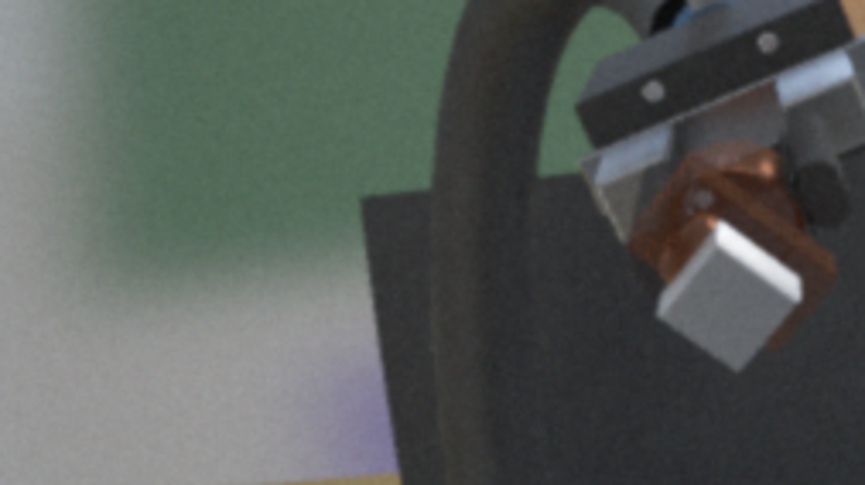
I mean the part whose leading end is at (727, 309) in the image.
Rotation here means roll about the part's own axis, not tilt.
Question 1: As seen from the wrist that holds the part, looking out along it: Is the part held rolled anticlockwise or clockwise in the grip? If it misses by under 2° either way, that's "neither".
clockwise
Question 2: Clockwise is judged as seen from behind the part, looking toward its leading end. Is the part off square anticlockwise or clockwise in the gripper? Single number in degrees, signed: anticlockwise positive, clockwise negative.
-29
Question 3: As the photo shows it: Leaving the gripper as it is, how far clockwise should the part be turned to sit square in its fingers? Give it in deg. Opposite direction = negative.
29
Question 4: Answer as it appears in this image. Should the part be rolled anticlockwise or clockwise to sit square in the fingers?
clockwise
